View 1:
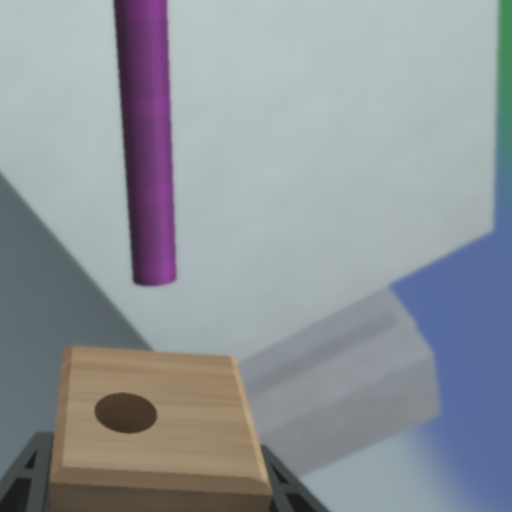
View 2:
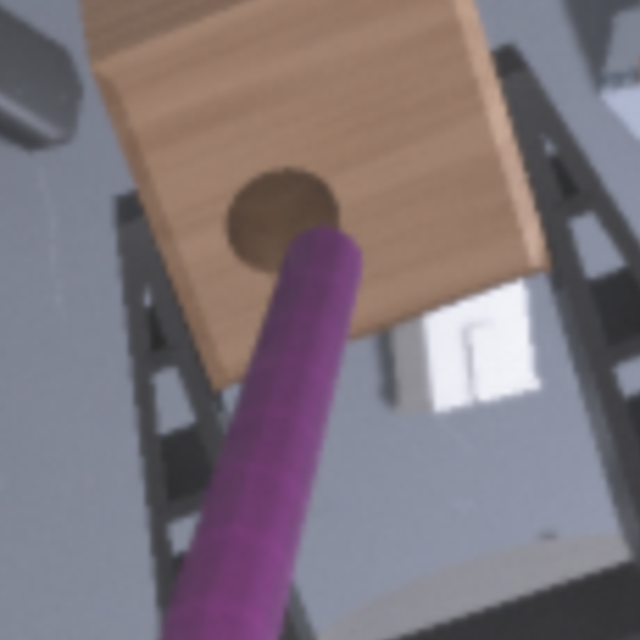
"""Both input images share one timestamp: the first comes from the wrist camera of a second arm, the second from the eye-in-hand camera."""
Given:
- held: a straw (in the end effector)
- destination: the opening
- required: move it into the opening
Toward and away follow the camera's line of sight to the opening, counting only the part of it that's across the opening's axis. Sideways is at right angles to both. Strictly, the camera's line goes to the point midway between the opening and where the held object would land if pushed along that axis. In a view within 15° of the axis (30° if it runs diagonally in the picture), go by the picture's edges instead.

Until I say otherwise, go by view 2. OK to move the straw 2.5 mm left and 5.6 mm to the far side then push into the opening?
Not yet. Tilt the straw's tail end 9° right and 11° to the far side, pivoting on its tip. Then make that move, and slide it straight in.
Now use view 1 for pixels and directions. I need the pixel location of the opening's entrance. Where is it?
(125, 412)
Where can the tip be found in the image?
(154, 279)
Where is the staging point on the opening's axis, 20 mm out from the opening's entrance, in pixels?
(136, 322)
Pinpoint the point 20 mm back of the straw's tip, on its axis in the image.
(148, 155)
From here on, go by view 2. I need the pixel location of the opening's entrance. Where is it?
(282, 222)
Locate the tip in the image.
(322, 265)
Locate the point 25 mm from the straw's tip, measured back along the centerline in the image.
(299, 348)
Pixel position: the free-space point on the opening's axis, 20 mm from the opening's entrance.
(306, 301)
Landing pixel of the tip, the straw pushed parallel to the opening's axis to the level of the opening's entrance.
(291, 166)
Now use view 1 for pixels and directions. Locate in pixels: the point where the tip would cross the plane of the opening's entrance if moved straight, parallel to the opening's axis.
(139, 394)
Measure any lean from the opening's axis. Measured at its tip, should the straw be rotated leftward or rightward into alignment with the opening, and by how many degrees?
Leftward, 10°
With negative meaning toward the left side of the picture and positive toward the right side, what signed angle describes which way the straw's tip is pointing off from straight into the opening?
+10°
